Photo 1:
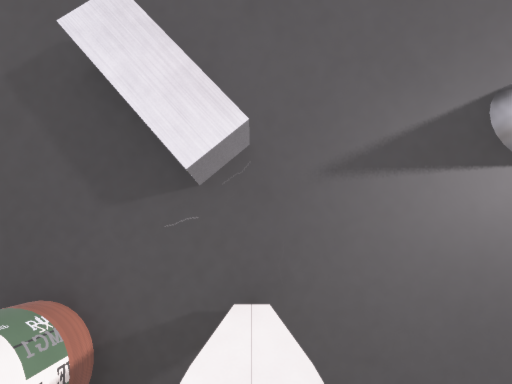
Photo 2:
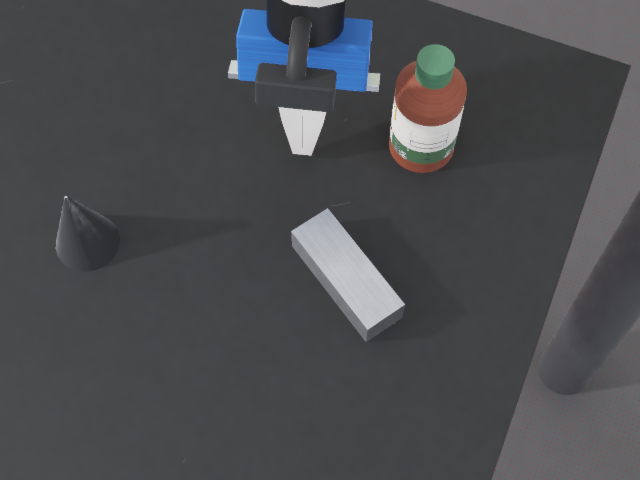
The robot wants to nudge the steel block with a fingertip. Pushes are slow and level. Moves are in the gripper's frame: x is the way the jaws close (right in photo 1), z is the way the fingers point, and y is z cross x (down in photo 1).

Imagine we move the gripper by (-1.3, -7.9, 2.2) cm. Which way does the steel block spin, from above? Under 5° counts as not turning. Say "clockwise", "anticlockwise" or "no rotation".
anticlockwise

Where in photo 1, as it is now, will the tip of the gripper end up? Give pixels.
(225, 139)

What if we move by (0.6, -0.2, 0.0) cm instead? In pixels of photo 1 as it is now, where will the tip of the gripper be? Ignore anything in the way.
(266, 305)
